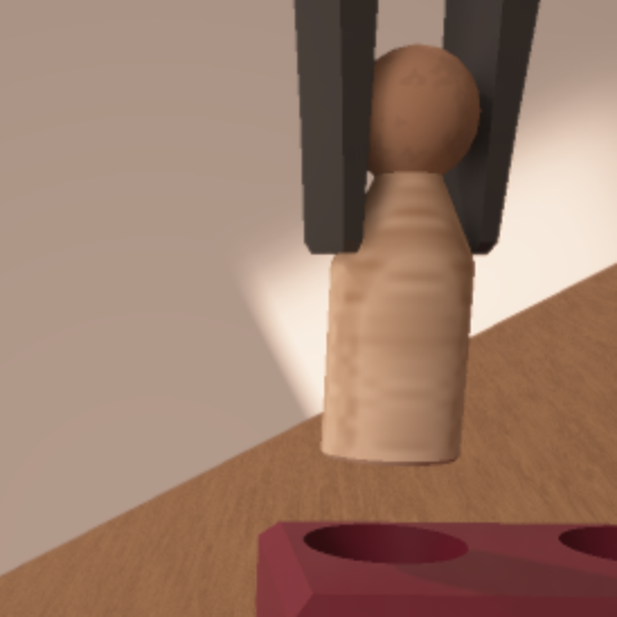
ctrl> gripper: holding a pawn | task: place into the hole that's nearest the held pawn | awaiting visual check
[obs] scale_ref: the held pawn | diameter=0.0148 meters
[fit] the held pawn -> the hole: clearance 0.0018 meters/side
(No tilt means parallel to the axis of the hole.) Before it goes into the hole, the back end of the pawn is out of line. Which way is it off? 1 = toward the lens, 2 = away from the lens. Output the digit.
2
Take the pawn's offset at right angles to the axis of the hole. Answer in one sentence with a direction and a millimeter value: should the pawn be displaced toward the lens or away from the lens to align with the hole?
It should be displaced 2.6 mm away from the lens.
